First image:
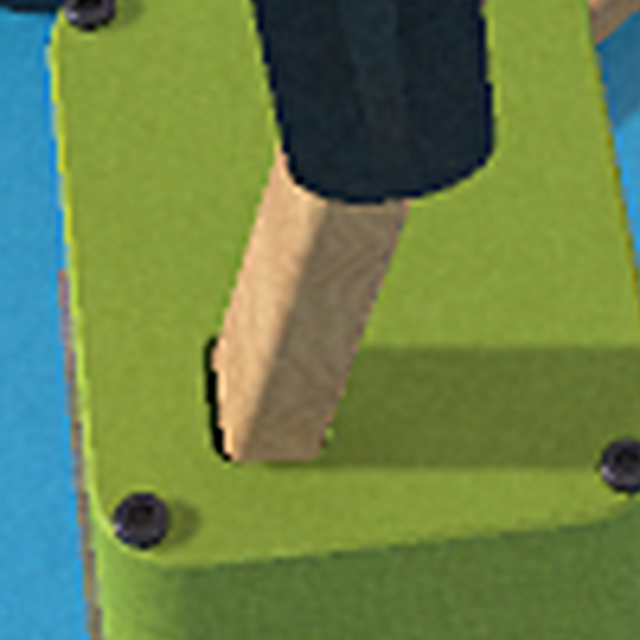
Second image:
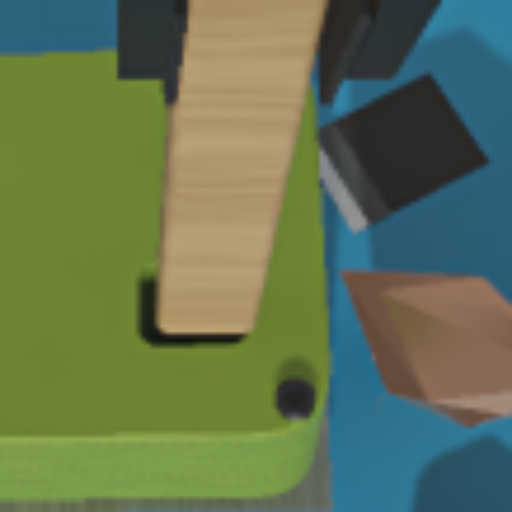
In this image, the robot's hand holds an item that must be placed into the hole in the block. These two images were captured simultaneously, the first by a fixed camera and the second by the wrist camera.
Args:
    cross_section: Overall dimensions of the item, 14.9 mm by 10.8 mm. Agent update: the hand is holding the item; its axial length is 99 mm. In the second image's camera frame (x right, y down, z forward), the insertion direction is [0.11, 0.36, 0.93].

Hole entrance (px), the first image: (266, 392)
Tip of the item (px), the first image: (267, 400)
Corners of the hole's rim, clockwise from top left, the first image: (200, 334), (315, 321), (332, 451), (215, 464)
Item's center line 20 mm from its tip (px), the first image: (296, 315)
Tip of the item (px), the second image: (205, 299)
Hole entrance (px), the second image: (192, 303)
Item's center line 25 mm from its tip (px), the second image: (216, 221)
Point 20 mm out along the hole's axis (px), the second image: (185, 265)
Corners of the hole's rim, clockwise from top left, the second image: (137, 263), (247, 260), (250, 343), (137, 346)
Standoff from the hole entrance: 1.7 mm
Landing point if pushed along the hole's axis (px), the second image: (206, 302)
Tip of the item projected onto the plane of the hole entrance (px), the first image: (268, 408)

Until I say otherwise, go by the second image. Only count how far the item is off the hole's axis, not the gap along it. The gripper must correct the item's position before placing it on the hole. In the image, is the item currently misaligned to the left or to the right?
To the right

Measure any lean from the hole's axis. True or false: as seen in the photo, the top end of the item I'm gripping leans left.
False

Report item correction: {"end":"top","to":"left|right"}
{"end":"top","to":"left"}

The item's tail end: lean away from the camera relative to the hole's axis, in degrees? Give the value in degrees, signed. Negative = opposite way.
9

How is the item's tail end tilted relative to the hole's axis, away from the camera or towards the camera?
Away

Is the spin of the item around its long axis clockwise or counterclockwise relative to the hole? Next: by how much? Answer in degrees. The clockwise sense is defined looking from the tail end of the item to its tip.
1° counterclockwise

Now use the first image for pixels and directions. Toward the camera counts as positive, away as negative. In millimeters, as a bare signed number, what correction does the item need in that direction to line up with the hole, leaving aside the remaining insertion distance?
-2.0

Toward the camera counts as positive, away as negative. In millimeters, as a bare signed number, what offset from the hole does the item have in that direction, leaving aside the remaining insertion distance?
2.0
